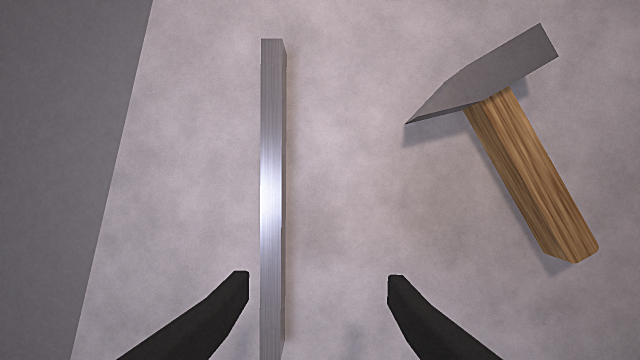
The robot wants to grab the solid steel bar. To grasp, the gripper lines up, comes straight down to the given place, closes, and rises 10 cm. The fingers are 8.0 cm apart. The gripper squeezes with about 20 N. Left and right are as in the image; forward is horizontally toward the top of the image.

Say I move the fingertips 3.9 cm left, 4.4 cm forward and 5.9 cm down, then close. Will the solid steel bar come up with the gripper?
No.
